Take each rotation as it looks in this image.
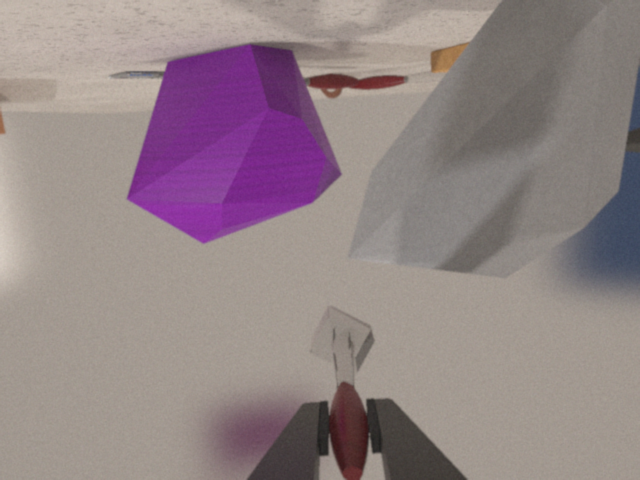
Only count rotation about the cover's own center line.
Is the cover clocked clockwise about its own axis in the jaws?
Yes
